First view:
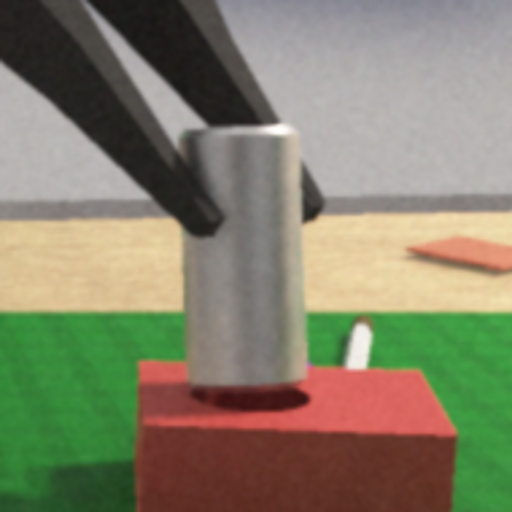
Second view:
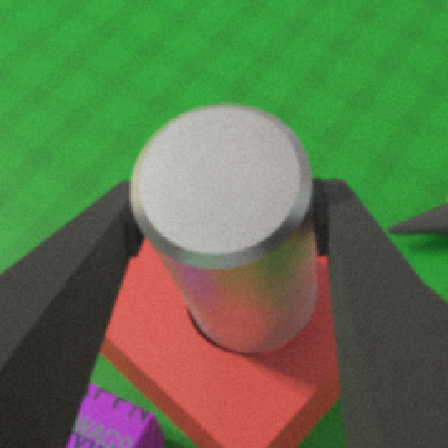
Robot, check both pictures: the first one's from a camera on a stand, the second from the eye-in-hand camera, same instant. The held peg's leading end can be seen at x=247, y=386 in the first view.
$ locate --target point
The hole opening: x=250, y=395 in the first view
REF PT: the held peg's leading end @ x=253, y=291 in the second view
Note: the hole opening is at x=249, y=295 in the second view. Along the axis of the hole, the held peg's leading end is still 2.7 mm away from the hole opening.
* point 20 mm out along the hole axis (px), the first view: x=254, y=321

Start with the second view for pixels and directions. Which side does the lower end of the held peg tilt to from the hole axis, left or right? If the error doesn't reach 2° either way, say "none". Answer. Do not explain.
right
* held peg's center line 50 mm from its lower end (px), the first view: x=240, y=194
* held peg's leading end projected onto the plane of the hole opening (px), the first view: x=246, y=396

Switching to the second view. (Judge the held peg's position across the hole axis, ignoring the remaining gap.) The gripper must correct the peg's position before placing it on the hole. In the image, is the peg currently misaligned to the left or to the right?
To the right

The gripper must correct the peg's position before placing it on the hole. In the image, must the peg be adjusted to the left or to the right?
To the left
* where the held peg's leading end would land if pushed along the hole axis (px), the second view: x=254, y=296
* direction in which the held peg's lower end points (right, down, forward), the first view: [0.04, 1.00, 0.04]

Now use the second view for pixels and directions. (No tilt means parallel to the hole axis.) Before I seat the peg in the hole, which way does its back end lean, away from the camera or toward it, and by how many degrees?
Toward the camera, by 10 degrees.

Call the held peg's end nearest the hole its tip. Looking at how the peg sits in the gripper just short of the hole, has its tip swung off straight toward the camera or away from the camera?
Its tip has swung 10° away from the camera.
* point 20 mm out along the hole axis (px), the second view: x=245, y=256
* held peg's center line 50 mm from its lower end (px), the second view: x=231, y=215

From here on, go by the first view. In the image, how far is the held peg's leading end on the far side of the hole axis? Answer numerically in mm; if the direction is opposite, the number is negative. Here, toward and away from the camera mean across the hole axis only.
-0.8

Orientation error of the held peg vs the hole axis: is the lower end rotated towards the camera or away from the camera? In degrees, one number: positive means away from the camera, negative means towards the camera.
-9

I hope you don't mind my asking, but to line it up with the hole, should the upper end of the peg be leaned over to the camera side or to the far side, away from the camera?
Camera side
